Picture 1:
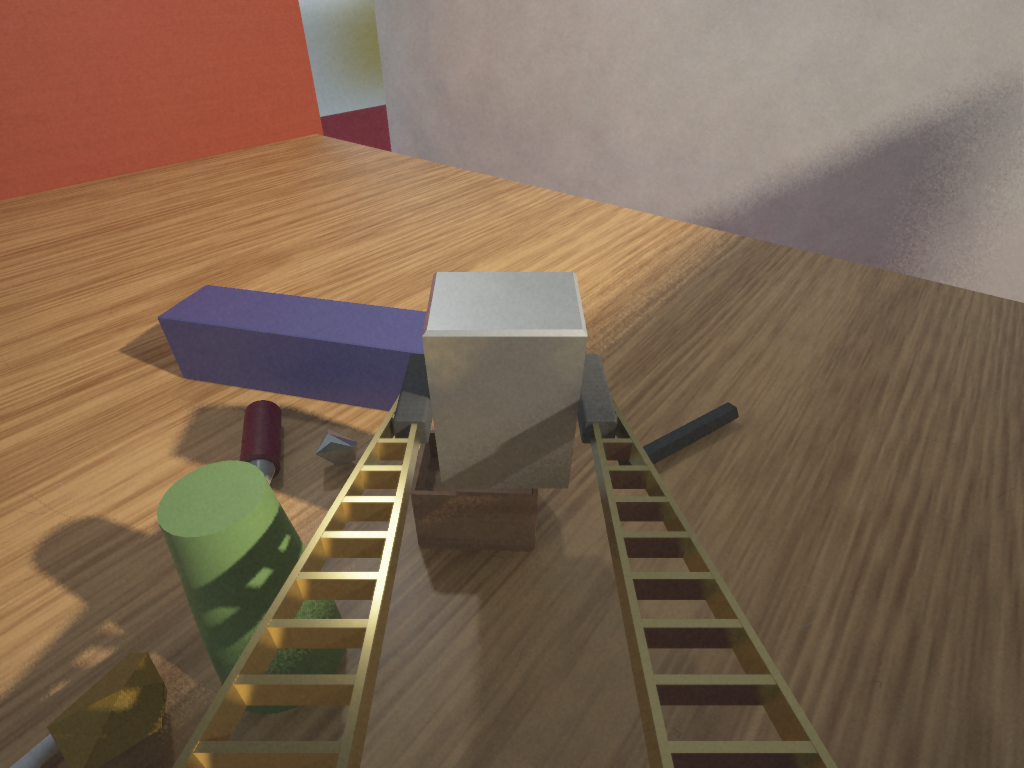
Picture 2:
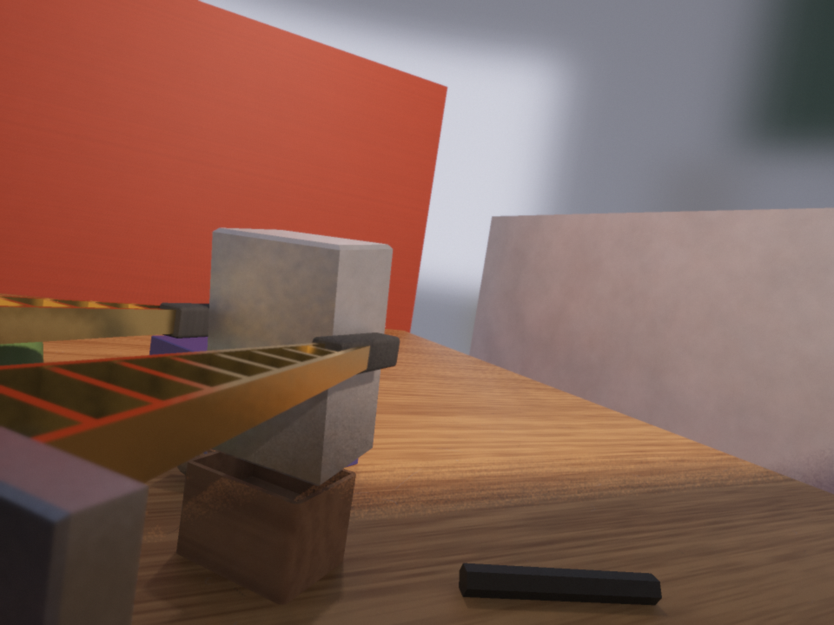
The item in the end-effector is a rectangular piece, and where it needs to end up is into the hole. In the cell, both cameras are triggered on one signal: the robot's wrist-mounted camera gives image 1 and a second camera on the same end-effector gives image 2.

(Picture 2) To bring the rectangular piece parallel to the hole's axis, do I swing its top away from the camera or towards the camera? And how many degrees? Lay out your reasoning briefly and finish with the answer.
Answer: If it were straight, the rectangular piece would be seen about 70° from end-on
It's seen about 65° from end-on
Its top leans 70 - 65 = 5° towards the camera, so its leading end points away from the camera
So: away, 5 degrees
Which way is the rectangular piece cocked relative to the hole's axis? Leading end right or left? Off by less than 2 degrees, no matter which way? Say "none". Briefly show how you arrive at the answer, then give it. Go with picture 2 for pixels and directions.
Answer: Leading end at [290, 450]
50 mm back along its center line: [302, 288]
If it were straight, that would be at [313, 287]
The difference has a component of 10.5 px left
At about 3.48 px/mm, that's 10.5 / 3.48 = 3.0 mm
Its top leans asin(3.0 / 50) = 3° that way, so its leading end points right
So: right
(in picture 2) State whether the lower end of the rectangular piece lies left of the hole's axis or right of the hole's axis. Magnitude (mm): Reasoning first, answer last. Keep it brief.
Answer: Leading end at [290, 450], hole at [274, 467]
Gap along the axis ≈ 10.6 mm
Pushed straight in, it lands at [285, 483]
Its miss has a component of 13.7 px right
Scale that way ≈ 3.24 px/mm
Offset = 13.7 / 3.24 = 4.2 mm
So: right, 4.2 mm
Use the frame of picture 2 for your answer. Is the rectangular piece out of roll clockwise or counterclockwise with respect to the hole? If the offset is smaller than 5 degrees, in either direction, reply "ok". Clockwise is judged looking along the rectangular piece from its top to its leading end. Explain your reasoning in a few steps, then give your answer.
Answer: Across its leading end, its midline runs from [240, 434] to [344, 467]
Matched to the hole, that would run from [242, 433] to [343, 468]
So it's rolled about 2° counterclockwise
So: ok
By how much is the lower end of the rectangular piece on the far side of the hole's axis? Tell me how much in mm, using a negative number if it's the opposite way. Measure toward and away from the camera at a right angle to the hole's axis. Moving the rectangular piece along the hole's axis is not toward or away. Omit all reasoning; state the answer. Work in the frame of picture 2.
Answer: -12.3
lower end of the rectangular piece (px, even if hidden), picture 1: [505, 455]
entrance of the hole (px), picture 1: [477, 461]
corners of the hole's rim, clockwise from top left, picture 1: [427, 432], [532, 435], [532, 493], [414, 490]
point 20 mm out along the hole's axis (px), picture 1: [475, 420]
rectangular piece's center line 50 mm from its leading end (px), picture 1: [504, 342]
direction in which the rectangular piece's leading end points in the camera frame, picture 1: [0.00, 0.74, 0.67]
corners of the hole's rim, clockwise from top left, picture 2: [192, 460], [256, 440], [351, 473], [296, 501]
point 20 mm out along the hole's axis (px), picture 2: [282, 407]
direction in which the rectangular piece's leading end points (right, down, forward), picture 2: [-0.11, 0.98, 0.17]
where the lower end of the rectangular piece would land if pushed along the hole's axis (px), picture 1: [505, 477]
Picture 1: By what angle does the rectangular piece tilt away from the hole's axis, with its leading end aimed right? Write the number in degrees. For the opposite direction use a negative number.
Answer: 0
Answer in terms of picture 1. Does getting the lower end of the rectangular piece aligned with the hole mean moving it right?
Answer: no
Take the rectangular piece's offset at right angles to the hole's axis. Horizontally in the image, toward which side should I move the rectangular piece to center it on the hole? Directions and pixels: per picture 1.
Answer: The left.
